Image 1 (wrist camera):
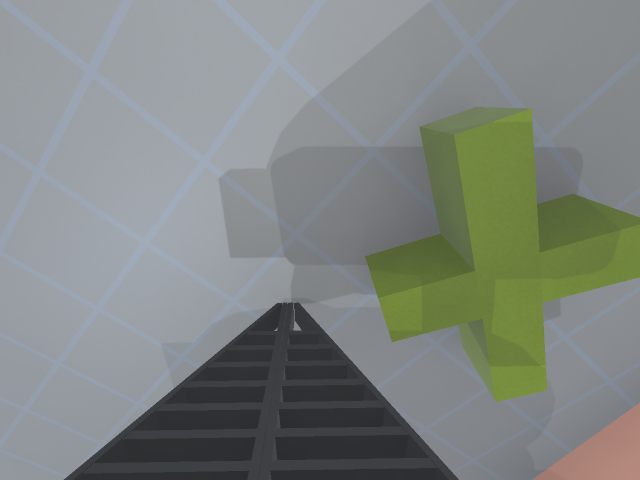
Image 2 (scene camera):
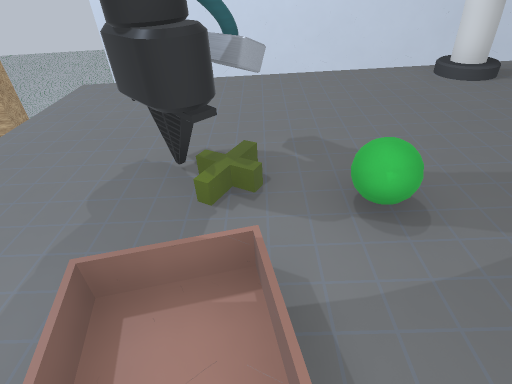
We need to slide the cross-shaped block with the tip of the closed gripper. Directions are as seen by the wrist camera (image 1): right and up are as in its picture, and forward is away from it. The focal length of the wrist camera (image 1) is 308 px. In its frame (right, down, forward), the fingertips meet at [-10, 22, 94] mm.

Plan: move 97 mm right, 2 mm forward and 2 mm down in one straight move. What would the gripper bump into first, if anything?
The cross-shaped block
